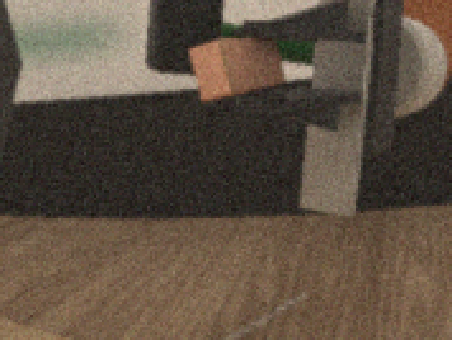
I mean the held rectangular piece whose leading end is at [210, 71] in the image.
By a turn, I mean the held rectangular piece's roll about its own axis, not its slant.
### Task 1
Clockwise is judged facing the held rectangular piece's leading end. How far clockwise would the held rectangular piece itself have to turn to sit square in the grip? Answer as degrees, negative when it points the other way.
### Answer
20
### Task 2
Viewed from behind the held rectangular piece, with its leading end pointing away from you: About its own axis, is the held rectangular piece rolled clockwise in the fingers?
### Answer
Yes
